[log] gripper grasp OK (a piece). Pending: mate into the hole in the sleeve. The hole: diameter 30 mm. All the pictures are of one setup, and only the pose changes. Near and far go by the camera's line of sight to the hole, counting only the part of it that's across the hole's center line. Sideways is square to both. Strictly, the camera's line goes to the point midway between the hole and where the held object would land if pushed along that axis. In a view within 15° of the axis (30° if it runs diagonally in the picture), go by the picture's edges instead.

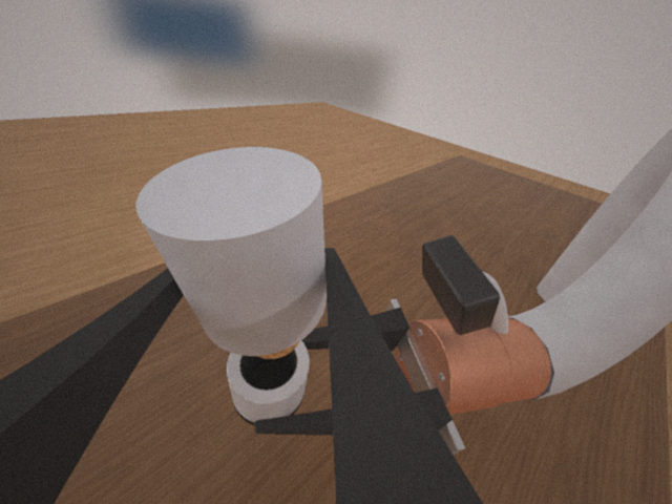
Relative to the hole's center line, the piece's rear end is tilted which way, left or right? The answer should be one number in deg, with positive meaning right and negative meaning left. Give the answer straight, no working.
-9
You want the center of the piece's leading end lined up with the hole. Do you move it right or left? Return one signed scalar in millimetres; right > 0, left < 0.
-3
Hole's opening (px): (269, 361)

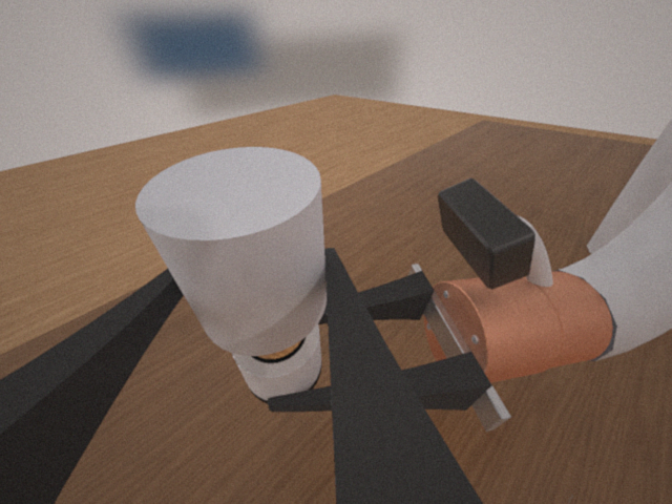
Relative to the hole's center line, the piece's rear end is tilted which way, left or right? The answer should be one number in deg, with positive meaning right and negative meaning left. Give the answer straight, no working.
0
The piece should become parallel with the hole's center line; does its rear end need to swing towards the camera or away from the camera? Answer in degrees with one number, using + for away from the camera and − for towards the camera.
0
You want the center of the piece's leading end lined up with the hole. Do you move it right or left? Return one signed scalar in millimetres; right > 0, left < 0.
0
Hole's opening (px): (275, 334)

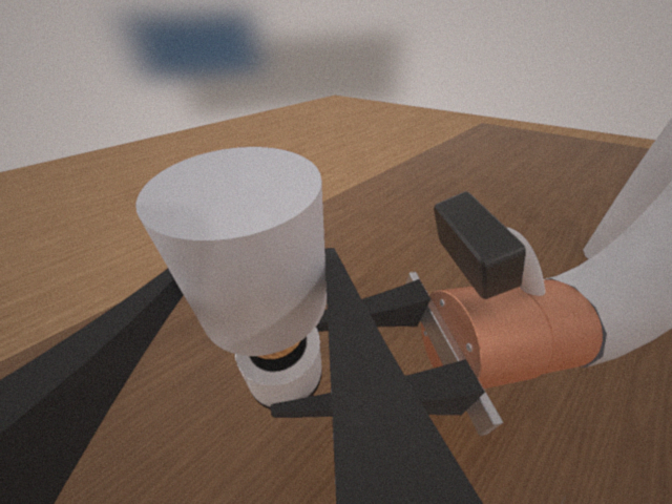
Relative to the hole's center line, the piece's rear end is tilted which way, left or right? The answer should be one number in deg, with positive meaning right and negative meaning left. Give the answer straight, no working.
0
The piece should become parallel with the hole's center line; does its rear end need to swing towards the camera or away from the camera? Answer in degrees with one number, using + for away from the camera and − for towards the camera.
0
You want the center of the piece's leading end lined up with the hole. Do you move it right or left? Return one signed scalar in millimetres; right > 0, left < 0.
0
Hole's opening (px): (277, 343)

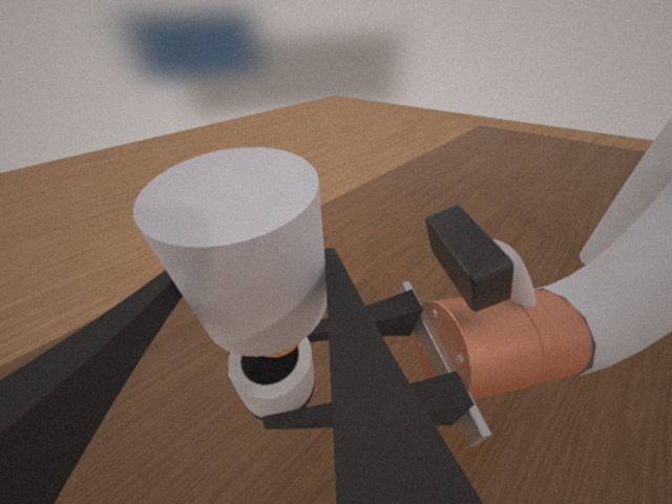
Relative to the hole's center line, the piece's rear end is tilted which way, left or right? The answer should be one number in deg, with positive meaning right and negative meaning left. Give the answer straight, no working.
-2
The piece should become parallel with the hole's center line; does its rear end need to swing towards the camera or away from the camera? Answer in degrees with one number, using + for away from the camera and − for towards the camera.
+1
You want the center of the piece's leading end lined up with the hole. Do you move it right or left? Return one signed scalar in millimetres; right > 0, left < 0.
-7
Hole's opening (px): (270, 355)

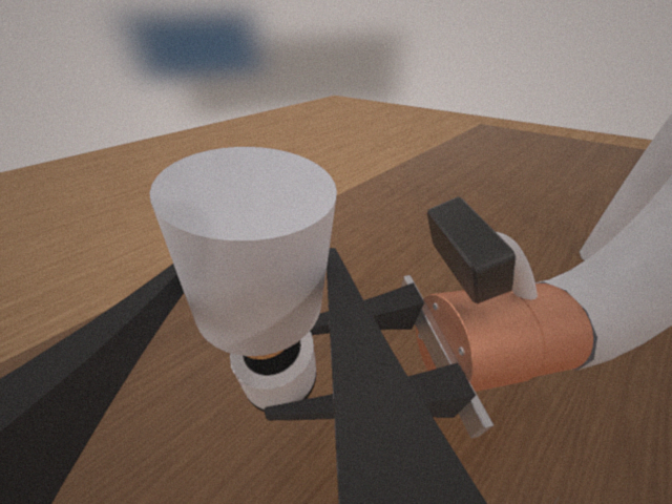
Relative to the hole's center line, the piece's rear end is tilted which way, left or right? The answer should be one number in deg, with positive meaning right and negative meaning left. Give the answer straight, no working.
+7
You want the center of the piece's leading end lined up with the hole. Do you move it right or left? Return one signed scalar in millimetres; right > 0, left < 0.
+2
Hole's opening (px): (272, 347)

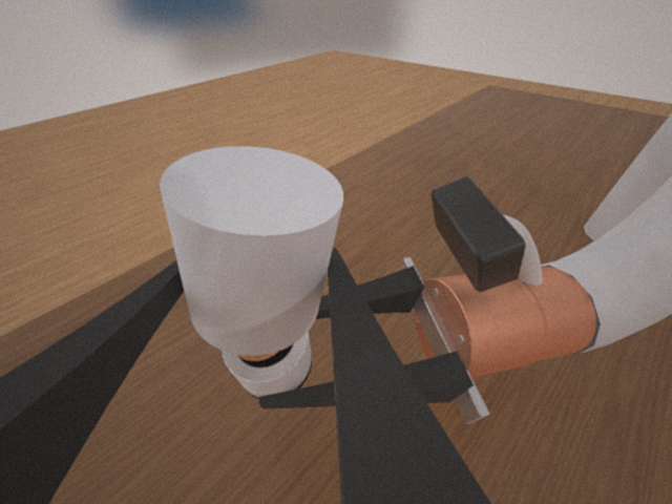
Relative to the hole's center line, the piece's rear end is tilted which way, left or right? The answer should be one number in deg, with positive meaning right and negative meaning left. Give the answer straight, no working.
+13
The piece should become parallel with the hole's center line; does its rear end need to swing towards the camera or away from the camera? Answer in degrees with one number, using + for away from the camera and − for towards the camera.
-2
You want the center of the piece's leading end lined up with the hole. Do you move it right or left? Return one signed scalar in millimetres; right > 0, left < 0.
+3
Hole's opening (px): (265, 337)

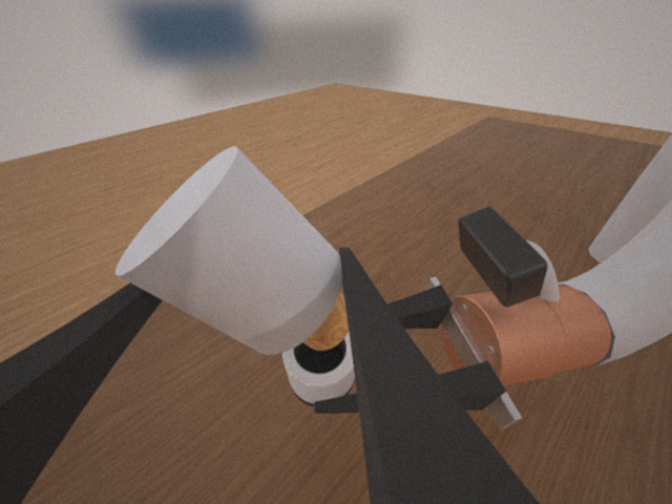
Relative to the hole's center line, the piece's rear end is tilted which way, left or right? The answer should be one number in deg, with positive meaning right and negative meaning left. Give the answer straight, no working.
-34
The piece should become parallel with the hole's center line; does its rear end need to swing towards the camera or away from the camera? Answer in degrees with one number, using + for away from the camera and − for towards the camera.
-4
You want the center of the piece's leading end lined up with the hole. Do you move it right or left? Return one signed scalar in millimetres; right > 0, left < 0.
-6
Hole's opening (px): (320, 347)

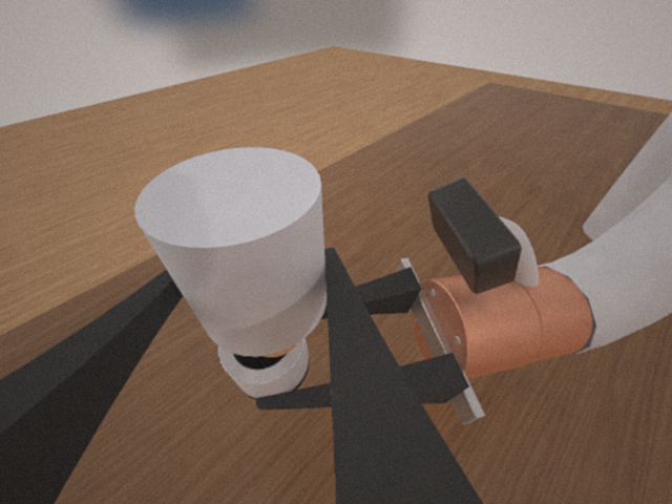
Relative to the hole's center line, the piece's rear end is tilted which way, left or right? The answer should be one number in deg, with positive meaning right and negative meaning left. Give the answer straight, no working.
+2
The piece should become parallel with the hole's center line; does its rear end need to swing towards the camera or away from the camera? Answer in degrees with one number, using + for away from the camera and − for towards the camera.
-5
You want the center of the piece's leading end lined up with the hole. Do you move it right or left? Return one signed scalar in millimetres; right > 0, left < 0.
-8
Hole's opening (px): (262, 339)
